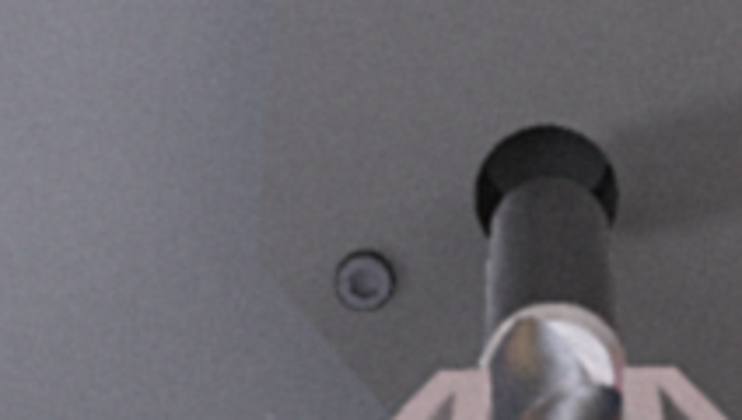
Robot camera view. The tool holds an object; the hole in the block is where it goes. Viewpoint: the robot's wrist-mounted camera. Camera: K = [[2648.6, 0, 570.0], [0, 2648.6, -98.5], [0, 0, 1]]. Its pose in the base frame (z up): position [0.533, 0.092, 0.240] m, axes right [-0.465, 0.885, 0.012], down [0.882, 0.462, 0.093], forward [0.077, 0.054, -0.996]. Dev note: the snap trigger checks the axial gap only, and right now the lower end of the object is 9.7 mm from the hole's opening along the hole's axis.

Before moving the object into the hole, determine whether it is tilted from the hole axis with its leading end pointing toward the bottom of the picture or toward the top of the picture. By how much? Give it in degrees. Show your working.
Leading end at (550, 233)
50 mm back along its center line: (555, 415)
If it were straight, that would be at (553, 415)
The difference has a component of 0.2 px toward the bottom of the picture
At about 16.35 px/mm, that's 0.2 / 16.35 = 0.0 mm
Its back end leans asin(0.0 / 50) = 0° that way
=> 0°
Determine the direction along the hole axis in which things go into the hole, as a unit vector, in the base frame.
[0.00, 0.00, -1.00]
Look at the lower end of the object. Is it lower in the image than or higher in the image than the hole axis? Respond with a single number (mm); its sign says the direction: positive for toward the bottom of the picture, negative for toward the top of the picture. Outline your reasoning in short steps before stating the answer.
Leading end at (550, 233), hole at (546, 196)
Gap along the axis ≈ 9.7 mm
Pushed straight in, it lands at (549, 207)
Its miss has a component of 11.5 px toward the bottom of the picture
Scale that way ≈ 11.99 px/mm
Offset = 11.5 / 11.99 = 1.0 mm
=> 1.0
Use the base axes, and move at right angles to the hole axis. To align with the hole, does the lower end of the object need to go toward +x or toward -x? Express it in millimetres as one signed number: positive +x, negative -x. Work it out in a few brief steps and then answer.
Move to the right ≈ -0.3 mm, along [-0.46, 0.89, 0.00]
Move toward the bottom of the picture ≈ -1.0 mm, along [0.89, 0.46, 0.00]
x: -0.3 × -0.46 + -1.0 × 0.89 = -0.8 mm
=> -0.8
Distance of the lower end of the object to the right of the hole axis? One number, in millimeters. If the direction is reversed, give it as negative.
0.3
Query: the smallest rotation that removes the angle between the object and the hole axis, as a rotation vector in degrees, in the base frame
[0, 0, 0]
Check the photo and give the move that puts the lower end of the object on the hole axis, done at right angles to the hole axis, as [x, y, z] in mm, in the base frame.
[-0.7, -0.7, 0.0]
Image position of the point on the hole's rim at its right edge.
(618, 196)
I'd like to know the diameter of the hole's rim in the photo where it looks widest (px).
145 px
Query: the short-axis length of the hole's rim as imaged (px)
142 px
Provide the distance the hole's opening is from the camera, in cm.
21.9 cm
